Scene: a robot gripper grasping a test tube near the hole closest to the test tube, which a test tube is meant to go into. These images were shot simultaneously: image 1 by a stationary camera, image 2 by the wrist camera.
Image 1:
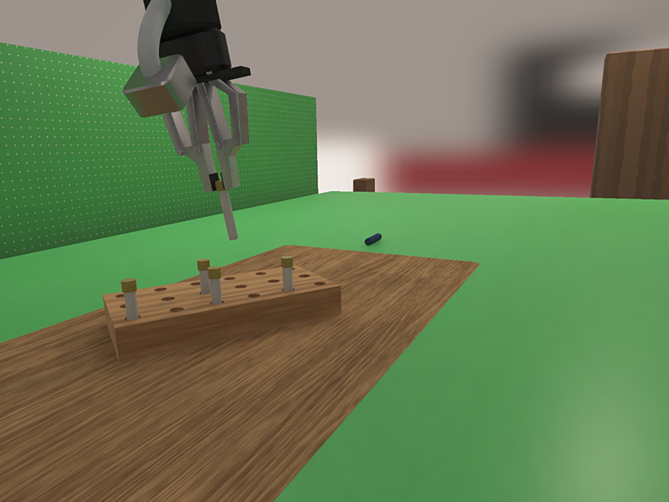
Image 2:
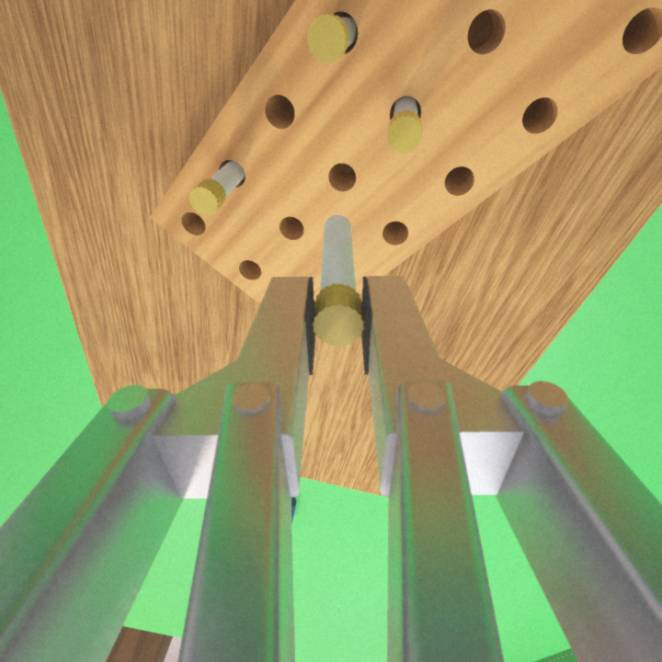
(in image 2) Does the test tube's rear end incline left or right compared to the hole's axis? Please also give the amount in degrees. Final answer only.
Right, 7°
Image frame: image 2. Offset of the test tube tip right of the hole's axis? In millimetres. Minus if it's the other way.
3.9
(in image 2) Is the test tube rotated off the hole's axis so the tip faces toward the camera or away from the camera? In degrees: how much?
Away, 6°
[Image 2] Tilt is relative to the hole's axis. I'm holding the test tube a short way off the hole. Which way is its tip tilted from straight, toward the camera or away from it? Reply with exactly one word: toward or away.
away
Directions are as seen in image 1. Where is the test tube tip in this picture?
(233, 239)
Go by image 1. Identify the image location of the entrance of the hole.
(241, 286)
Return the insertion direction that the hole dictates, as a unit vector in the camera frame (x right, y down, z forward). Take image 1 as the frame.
[0.02, 0.97, 0.23]
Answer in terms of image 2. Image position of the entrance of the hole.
(342, 177)
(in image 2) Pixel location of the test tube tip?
(337, 226)
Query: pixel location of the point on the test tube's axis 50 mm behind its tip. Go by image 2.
(338, 322)
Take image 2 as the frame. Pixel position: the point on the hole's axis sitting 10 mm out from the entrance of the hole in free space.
(338, 186)
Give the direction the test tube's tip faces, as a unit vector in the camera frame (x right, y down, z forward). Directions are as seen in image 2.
[-0.01, -0.60, 0.80]
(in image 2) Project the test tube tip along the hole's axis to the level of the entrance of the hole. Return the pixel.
(352, 179)
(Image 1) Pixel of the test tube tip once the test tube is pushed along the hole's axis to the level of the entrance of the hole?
(237, 286)
